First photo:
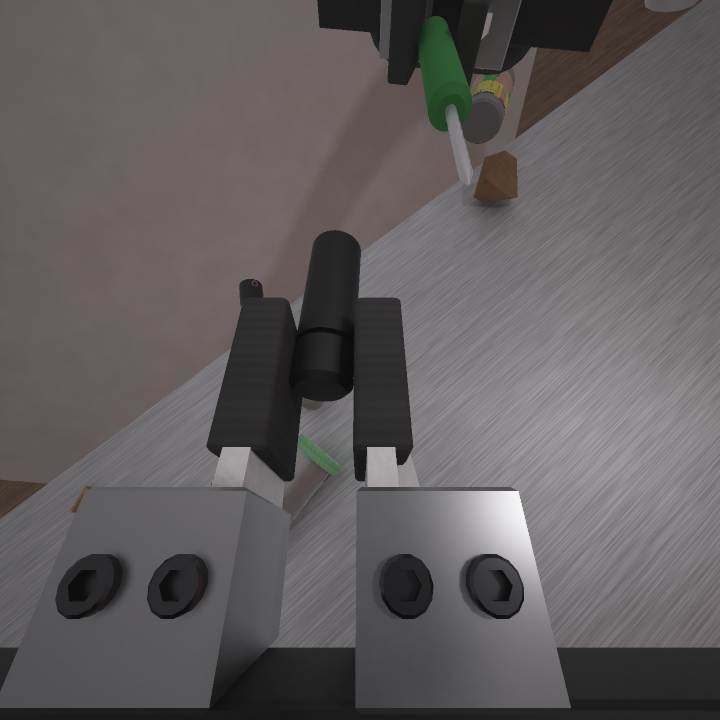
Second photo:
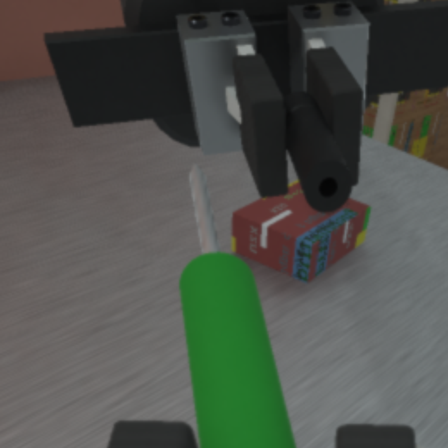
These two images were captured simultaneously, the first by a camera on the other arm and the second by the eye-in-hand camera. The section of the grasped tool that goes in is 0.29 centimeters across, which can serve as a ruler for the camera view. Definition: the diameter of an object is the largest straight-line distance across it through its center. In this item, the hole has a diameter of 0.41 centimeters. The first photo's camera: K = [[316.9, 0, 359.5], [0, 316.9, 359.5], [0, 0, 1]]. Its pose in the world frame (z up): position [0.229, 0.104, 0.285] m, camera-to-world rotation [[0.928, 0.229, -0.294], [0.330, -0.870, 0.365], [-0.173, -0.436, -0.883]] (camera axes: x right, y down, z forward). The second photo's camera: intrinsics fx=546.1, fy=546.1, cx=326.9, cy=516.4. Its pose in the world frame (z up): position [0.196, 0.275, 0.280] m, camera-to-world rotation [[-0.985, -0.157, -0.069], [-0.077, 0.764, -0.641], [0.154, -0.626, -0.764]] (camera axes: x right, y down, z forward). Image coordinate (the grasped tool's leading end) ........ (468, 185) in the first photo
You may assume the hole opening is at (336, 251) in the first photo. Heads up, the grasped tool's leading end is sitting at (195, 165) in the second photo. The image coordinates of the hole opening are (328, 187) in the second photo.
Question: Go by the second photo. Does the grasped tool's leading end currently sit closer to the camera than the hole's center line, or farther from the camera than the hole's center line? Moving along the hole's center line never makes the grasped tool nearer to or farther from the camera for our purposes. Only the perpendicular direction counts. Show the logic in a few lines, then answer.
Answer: The second photo: tip at (195, 165), hole at (328, 187)
The first photo: tip at (468, 185), hole at (336, 251)
Let g be the gap along the axis, d the offset away from the second photo's camera, and s the offset to the right in the second photo
s ≈ -23.3 mm
In the second photo it looks -13.7 mm out along the axis: 0.5 g + 0.85 d + 0.15 s = -13.7
In the first photo it looks 16.2 mm out along the axis: 0.64 g - 0.76 d + 0.06 s = 16.2
Solving: g = 7.8 mm, d = -16.6 mm
Answer: Closer
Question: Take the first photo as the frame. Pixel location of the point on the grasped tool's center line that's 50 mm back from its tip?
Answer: (444, 85)
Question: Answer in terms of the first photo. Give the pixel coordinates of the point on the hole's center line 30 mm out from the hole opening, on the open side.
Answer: (345, 175)
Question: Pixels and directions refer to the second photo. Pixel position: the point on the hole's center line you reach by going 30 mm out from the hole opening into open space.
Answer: (364, 273)
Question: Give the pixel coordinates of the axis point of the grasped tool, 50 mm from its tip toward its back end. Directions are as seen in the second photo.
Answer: (230, 352)
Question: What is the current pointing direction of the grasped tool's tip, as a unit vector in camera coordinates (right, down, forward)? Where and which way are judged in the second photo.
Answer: [-0.22, -0.83, 0.51]
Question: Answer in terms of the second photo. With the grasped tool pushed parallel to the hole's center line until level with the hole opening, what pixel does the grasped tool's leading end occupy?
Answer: (191, 144)
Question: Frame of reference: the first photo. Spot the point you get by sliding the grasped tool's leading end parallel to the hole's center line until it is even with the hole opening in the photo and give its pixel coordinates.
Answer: (474, 209)
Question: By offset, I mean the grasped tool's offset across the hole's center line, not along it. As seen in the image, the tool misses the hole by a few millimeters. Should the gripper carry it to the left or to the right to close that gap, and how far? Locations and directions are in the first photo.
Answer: To the left, 27.8 mm
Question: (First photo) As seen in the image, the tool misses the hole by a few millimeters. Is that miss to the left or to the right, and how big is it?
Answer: To the right, 27.8 mm
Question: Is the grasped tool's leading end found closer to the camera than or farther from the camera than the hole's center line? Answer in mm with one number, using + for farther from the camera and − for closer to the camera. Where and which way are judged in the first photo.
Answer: -6.7
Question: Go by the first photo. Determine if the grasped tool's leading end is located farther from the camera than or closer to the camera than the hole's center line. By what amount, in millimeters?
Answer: Closer, 6.7 mm
